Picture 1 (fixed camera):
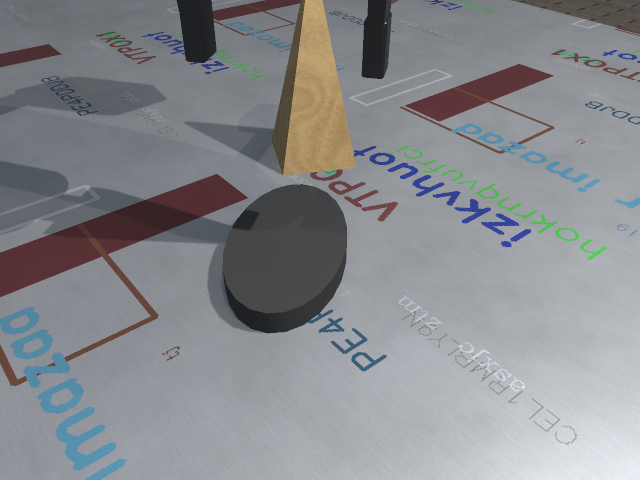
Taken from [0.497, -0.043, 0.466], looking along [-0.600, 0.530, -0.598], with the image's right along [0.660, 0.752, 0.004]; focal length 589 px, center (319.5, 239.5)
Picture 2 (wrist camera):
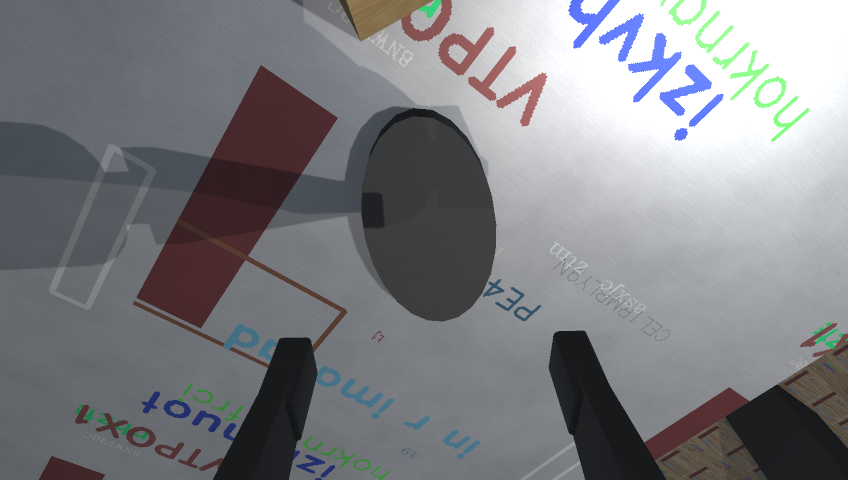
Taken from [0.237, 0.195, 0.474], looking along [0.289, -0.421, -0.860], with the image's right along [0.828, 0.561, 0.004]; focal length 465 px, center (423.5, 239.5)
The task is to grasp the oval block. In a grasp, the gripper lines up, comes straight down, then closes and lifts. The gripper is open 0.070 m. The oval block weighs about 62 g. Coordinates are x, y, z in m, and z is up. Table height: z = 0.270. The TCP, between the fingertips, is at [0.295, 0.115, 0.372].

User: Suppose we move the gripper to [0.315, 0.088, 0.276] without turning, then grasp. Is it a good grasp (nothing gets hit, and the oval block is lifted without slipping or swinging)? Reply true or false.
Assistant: true

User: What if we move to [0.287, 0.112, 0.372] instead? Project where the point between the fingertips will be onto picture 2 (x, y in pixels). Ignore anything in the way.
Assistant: [405, 347]

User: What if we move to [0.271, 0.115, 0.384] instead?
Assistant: [356, 346]

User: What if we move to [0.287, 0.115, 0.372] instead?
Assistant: [407, 340]
